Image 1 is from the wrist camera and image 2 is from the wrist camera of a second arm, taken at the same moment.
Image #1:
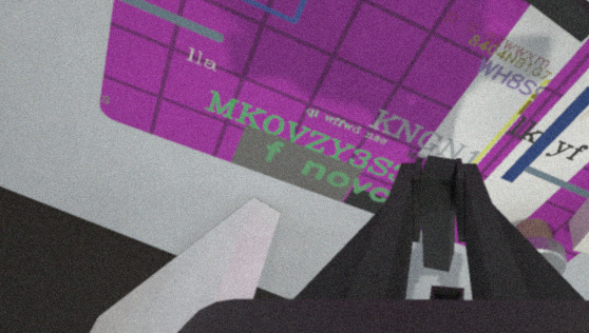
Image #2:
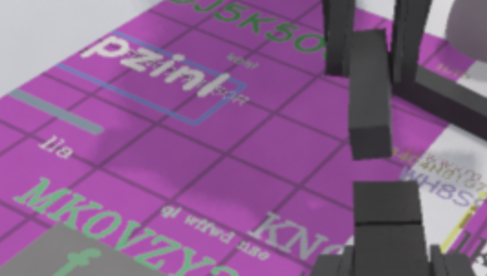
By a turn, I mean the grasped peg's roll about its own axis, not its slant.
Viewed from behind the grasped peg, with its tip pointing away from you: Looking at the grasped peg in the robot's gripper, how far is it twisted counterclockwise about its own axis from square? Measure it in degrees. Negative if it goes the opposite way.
-13
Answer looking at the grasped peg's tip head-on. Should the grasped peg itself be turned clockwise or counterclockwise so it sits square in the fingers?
Clockwise
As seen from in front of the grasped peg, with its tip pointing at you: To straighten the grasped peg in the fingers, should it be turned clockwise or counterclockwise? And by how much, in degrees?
Clockwise, 13 deg
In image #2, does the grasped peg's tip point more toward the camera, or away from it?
Toward
